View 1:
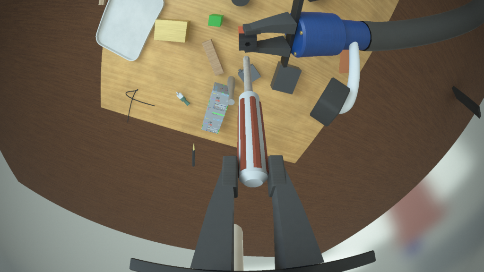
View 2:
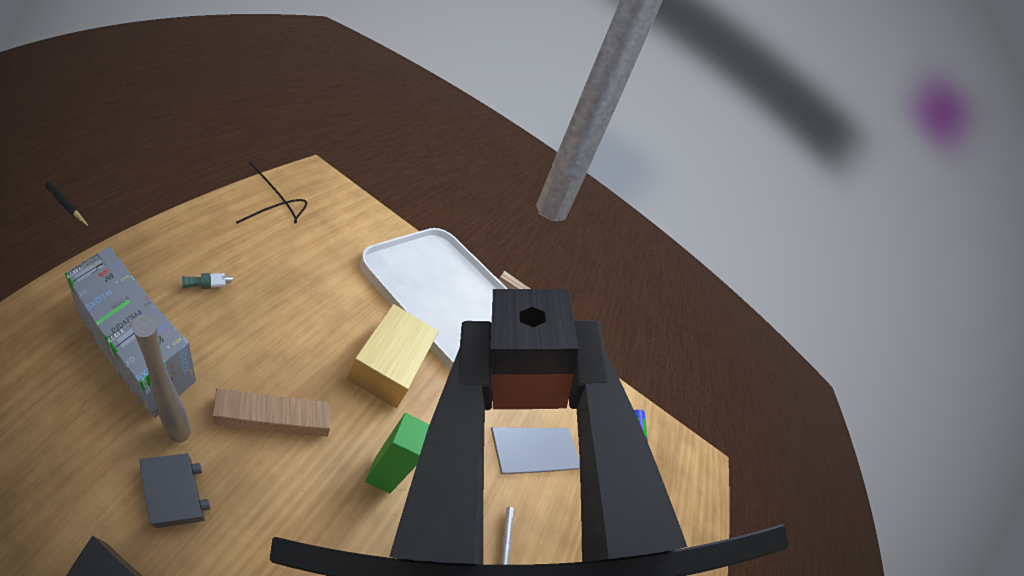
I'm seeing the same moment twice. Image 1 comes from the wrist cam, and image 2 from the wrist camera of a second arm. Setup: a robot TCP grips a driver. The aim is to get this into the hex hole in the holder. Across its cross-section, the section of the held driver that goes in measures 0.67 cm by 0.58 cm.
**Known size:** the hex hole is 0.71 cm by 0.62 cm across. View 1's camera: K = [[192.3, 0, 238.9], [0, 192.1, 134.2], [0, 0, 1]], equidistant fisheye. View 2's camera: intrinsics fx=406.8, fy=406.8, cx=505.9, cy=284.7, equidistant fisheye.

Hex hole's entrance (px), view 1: [247, 44]
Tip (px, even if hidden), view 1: [246, 58]
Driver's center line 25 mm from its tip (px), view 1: [247, 69]
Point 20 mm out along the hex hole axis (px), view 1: [248, 56]
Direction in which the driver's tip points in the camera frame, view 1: [0.00, -0.75, 0.66]
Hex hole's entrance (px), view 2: [532, 316]
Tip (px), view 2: [549, 213]
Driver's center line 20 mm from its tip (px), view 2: [588, 124]
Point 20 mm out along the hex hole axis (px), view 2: [536, 246]
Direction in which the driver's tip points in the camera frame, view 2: [-0.31, 0.75, 0.58]
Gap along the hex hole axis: 25.9 mm
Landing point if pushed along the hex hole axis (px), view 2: [543, 308]
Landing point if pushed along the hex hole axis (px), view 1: [245, 42]
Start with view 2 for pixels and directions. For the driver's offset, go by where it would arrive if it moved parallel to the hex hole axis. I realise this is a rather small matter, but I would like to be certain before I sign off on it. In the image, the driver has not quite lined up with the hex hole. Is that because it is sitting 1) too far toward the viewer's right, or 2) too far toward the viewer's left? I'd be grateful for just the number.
1
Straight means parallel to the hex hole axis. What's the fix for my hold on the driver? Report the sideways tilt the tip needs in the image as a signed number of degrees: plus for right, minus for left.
18°
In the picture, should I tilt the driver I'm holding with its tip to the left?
No
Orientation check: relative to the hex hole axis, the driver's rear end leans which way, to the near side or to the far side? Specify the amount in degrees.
Far side, 3°
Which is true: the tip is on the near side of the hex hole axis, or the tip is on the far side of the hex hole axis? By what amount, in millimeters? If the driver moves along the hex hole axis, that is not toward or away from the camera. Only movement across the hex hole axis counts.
Far side, 3.2 mm
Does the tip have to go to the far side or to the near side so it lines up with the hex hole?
Near side
